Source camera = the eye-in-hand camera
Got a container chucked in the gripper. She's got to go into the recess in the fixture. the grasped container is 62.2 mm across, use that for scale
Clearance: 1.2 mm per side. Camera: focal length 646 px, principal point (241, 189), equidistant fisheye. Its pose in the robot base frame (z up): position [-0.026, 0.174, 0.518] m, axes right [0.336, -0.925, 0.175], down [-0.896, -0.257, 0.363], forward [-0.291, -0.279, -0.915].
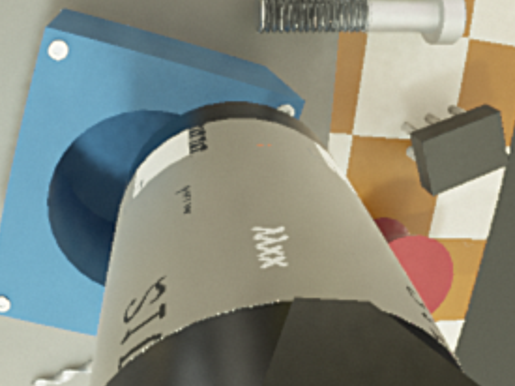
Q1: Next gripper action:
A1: Tilt the container's rear end 5.1° right, pivoting on its leading end. Move the container 25.2 mm left and 4.3 mm to the far side. Then slide it straight in.
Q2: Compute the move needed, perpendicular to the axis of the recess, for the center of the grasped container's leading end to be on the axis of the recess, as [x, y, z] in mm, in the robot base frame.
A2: [-16.7, 19.3, 0.0]
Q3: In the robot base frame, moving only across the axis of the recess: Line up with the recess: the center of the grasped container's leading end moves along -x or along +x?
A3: -x
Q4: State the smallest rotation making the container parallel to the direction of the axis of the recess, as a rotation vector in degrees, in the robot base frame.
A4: [4, 3, 0]
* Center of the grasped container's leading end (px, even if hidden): (232, 205)
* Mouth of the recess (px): (147, 208)
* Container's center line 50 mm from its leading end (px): (250, 299)
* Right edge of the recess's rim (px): (244, 183)
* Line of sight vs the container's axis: 24.6°
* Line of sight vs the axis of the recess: 23.1°
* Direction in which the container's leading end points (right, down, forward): [-0.09, -0.39, 0.92]
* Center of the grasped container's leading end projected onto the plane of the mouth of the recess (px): (220, 176)
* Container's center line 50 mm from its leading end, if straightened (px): (270, 294)
